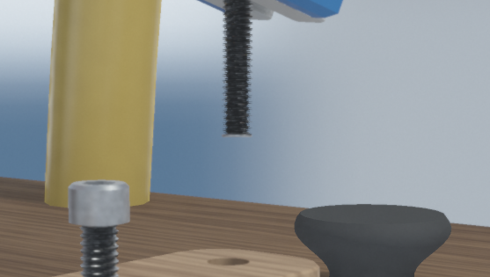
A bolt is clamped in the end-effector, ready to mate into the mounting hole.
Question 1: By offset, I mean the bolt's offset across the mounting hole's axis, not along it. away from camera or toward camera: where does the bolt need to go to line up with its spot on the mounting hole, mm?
toward camera, 25 mm
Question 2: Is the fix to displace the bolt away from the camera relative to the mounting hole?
No
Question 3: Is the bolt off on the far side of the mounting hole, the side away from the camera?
Yes
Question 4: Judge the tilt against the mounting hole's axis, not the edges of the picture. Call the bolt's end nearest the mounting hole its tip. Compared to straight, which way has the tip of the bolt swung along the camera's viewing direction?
Toward the camera
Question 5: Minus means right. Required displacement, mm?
2 mm
